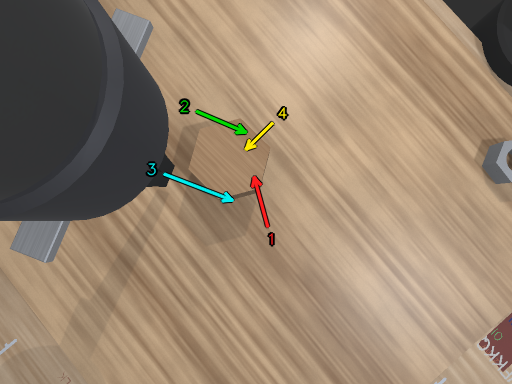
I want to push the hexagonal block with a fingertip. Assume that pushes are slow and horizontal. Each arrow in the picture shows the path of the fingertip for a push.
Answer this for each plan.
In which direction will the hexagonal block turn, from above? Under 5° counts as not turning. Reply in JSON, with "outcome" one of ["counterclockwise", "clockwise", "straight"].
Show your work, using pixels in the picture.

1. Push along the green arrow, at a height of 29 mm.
Center of mass: [231, 162]
Path: [197, 111] to [245, 132]
Looking along the push, its line passes 24 mm left of the center of mass.
Pushing on the left turns it clockwise.
Answer: {"outcome": "clockwise"}
